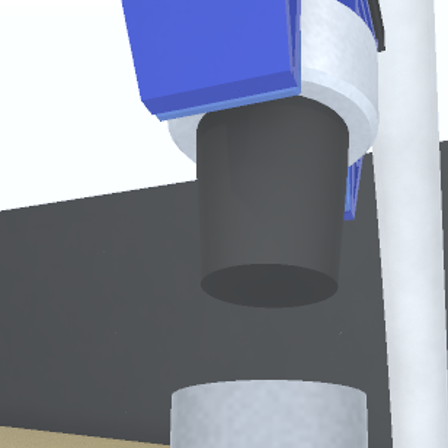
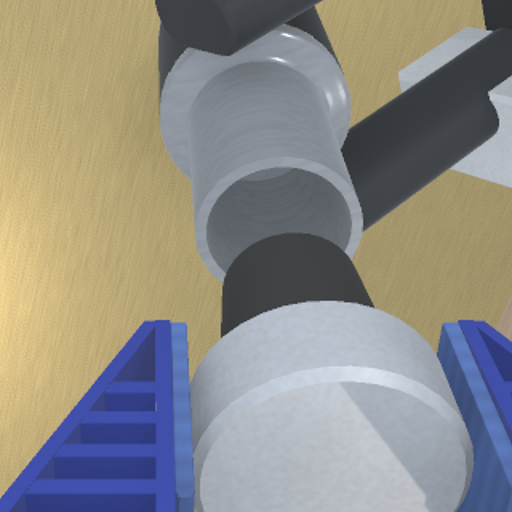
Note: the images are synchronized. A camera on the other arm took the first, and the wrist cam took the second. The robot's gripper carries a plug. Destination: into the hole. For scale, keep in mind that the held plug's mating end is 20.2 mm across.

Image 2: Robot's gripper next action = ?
It's lined up and straight, so slide it straight in.
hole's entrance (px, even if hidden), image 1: x=269, y=398
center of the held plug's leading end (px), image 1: x=269, y=288
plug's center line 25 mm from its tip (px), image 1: x=273, y=113
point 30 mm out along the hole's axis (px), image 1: x=269, y=176
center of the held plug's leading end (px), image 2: x=290, y=290
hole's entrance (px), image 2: x=278, y=230
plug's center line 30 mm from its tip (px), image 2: x=326, y=459
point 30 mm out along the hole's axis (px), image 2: x=308, y=371
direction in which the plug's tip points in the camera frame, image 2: [0.00, -0.48, 0.88]
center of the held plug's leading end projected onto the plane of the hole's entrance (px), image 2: x=277, y=230
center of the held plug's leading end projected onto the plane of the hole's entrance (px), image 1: x=269, y=398
